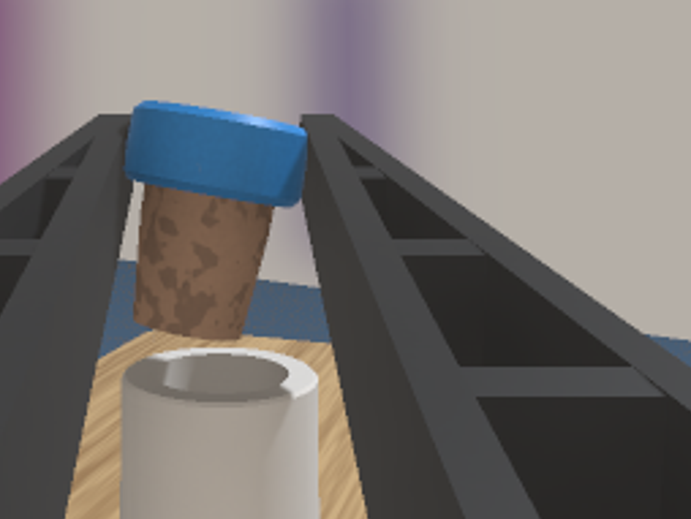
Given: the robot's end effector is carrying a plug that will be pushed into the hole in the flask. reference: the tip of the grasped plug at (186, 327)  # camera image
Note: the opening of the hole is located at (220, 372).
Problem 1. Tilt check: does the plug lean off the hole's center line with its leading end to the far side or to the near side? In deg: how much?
Near side, 5°

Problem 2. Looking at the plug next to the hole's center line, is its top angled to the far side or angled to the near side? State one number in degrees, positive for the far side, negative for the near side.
5

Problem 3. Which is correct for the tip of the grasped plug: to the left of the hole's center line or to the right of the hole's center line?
Left

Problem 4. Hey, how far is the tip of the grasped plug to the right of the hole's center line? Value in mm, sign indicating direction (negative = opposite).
-4

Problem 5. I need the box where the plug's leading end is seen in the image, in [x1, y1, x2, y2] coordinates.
[132, 315, 240, 341]

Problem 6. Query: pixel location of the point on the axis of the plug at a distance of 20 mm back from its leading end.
(216, 156)

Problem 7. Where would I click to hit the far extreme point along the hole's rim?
(219, 353)

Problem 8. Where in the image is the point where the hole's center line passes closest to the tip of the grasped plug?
(220, 327)

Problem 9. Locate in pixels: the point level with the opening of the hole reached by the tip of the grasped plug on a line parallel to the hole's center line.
(186, 372)
